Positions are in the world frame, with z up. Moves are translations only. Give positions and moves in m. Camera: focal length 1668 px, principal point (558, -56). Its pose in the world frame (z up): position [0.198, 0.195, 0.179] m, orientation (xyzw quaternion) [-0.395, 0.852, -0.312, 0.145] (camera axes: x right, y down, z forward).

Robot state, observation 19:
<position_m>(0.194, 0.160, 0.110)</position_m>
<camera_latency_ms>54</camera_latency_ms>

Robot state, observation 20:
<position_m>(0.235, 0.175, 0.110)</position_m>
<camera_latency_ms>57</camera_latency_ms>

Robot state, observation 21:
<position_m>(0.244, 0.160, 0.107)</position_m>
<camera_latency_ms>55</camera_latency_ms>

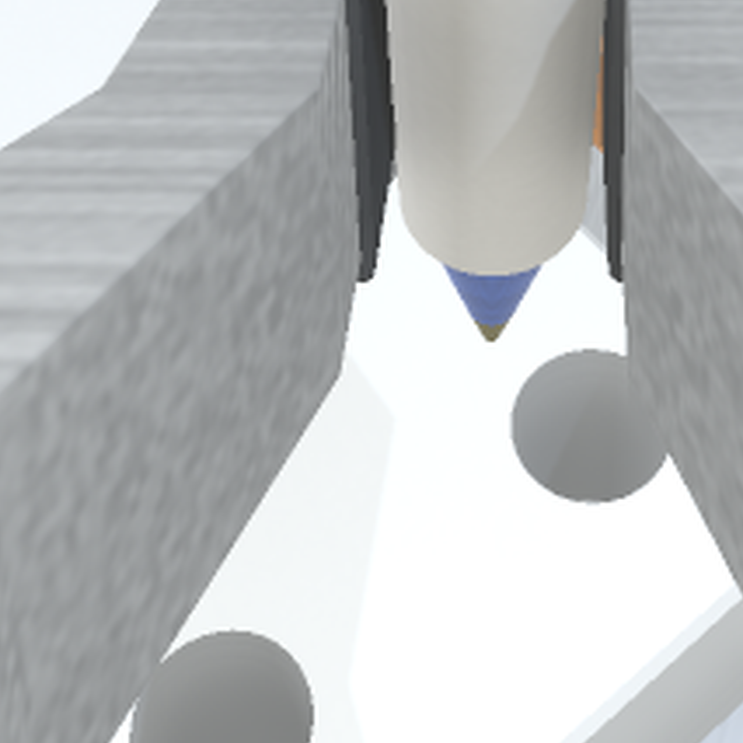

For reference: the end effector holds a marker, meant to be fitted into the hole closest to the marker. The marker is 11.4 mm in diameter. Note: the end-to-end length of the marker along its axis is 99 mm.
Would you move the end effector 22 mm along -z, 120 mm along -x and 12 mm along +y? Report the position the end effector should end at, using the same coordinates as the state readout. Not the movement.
(0.124, 0.172, 0.085)

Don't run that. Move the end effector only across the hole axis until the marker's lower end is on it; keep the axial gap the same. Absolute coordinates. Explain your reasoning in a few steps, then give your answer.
Now at (0.244, 0.160, 0.107)
Move by (0.000, -0.010, 0.000)
x: 0.244 + 0.000 = 0.244
y: 0.160 - 0.010 = 0.150
z: 0.107 + 0.000 = 0.107
Answer: (0.244, 0.150, 0.107)

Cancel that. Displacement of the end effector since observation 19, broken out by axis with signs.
(0.050, 0.000, -0.003)
